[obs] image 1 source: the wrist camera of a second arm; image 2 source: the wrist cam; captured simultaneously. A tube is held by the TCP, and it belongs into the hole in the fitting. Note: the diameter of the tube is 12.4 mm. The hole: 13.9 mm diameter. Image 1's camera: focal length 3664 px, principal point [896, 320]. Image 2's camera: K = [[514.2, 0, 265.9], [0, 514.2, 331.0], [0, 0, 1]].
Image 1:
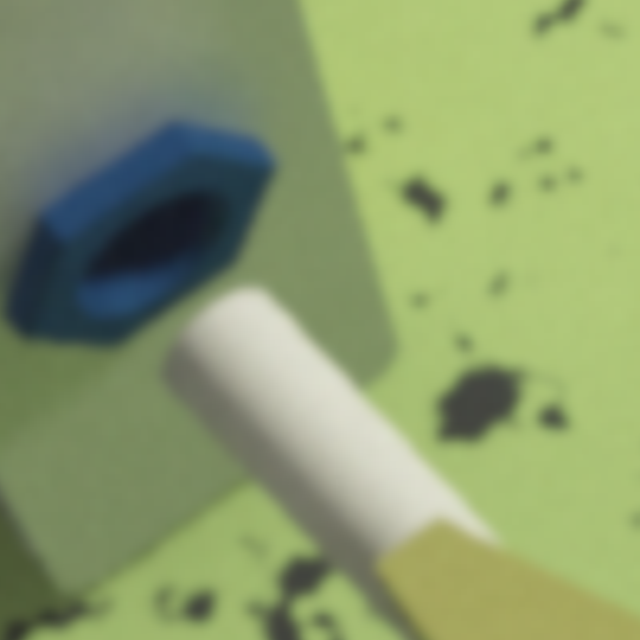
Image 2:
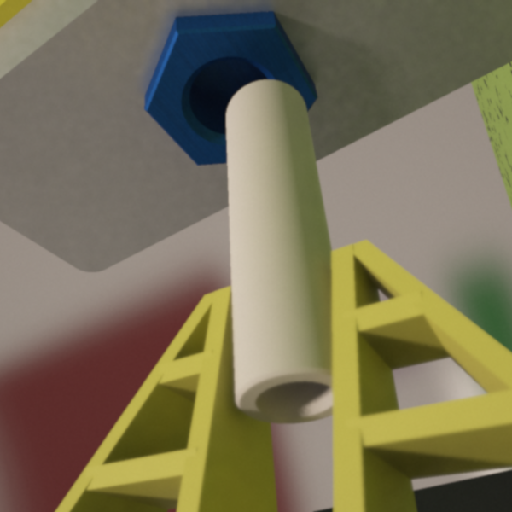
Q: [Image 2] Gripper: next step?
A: Swing the tube's back end 3° to the far side, pivoting on its tip. Move the tube 5 mm left and 3 mm to the far side. Then guide it straight in.
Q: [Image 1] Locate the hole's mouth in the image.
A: [154, 253]
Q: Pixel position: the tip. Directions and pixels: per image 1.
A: [214, 339]
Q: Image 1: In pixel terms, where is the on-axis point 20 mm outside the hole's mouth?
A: [280, 408]
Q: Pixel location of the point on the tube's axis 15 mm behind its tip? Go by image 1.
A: [316, 448]
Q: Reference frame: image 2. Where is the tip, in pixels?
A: [266, 118]
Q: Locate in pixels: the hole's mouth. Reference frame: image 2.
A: [231, 104]
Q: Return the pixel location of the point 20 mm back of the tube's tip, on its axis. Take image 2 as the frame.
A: [276, 210]
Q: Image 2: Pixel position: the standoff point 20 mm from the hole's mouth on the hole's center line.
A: [240, 192]
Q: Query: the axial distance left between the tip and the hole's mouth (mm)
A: 8
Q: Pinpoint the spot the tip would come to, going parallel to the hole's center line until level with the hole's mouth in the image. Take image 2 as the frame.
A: [261, 86]
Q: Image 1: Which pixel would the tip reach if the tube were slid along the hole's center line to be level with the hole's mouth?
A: [165, 279]
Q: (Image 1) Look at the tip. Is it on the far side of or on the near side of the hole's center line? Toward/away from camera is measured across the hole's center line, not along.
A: Far side
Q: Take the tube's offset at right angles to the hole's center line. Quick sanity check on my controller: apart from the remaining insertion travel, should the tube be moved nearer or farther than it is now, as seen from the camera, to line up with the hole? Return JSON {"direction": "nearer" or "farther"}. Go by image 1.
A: {"direction": "nearer"}
